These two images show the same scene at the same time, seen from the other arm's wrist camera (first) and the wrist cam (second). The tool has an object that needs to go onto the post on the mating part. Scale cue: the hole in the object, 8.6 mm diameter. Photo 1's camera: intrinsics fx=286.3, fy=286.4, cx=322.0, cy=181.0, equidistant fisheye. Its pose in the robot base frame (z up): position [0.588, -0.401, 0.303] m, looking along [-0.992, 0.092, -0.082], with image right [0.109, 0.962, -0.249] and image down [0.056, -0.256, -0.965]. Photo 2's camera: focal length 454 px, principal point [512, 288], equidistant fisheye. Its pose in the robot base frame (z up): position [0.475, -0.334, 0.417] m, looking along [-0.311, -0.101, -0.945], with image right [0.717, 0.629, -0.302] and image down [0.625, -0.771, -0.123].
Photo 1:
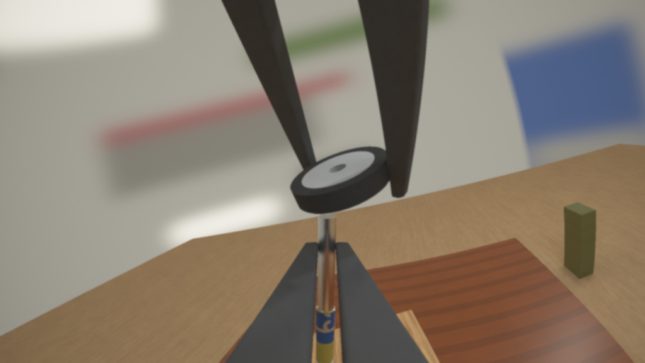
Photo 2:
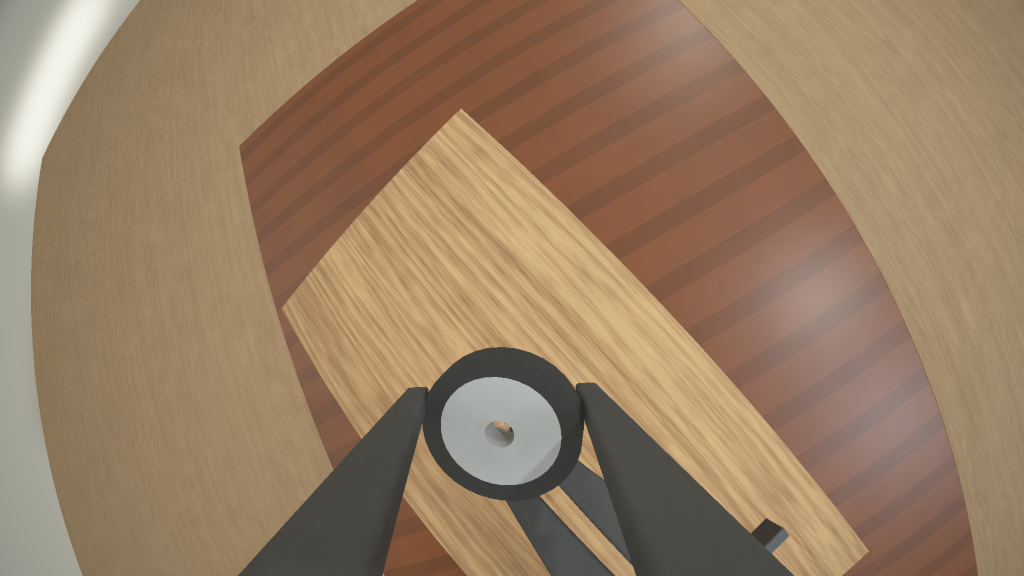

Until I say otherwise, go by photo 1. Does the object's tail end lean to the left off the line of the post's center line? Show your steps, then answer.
Leading end at [344, 186]
10 mm back along its center line: [337, 167]
If it were straight, that would be at [344, 164]
The difference has a component of 7.8 px to the left
At about 2.18 px/mm, that's 7.8 / 2.18 = 3.6 mm
Its tail end leans asin(3.6 / 10) = 21° that way, so its leading end points to the right
Answer: Yes
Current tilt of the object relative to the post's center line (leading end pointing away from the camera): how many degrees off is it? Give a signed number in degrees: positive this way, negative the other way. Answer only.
16
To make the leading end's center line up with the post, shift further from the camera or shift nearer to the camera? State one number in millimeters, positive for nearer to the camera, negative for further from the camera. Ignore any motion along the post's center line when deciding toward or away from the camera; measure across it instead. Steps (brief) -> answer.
Leading end at [344, 186], post at [327, 216]
Gap along the axis ≈ 13.9 mm
Pushed straight on, it lands at [343, 215]
Its miss has a component of 1.5 px further from the camera
Scale that way ≈ 0.53 px/mm
Offset = 1.5 / 0.53 = 2.8 mm
Answer: 2.8
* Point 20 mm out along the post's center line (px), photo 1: [328, 173]
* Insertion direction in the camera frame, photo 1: [-0.01, 0.99, 0.13]
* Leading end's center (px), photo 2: [506, 419]
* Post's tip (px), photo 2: [497, 439]
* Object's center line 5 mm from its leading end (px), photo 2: [502, 427]
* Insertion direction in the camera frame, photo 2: [0.08, 0.27, 0.96]
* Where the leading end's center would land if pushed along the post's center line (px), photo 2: [510, 419]
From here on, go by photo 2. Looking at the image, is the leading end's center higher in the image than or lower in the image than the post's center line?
Higher
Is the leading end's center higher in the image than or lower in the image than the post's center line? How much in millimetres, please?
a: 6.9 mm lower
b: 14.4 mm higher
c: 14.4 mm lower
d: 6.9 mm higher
d
